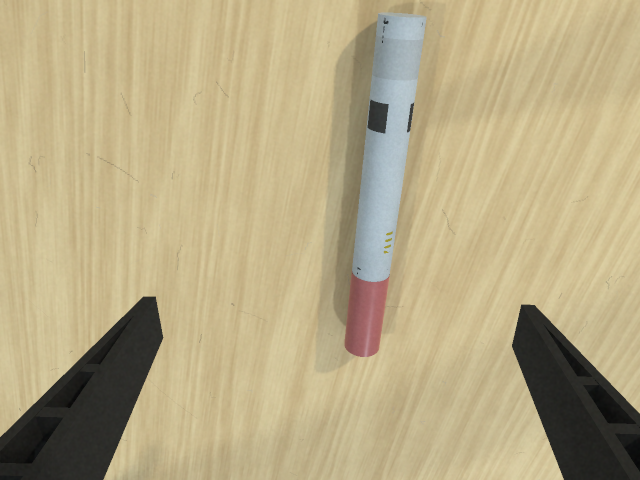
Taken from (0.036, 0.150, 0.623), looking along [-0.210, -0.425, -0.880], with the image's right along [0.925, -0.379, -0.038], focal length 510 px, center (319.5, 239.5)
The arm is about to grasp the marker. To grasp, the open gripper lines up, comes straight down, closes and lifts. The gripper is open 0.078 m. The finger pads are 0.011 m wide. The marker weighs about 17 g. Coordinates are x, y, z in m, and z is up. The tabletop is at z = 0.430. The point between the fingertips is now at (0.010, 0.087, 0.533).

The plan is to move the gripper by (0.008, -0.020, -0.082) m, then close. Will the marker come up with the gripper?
No

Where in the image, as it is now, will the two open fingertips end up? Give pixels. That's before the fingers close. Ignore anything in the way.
(273, 219) and (482, 222)

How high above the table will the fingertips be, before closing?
0.021 m

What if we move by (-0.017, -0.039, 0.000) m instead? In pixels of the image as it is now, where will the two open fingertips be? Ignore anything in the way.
(180, 450) and (481, 460)

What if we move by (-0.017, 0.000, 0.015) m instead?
(62, 386) and (450, 397)

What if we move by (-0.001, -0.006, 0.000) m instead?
(168, 337) and (517, 345)

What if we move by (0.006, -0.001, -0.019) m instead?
(204, 270) and (518, 276)

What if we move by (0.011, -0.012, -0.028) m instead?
(247, 277) and (533, 283)

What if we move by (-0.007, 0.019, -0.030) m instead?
(136, 199) and (438, 204)

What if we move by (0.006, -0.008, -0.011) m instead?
(210, 308) and (534, 315)
